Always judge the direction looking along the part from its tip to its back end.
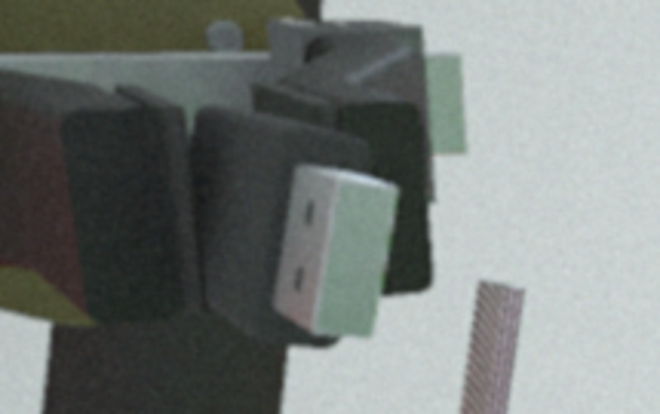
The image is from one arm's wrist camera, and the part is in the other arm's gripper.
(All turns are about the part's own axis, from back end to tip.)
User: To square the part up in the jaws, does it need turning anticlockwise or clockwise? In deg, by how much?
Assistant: 14° anticlockwise
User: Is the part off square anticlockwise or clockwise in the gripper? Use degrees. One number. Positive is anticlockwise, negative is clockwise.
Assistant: -14
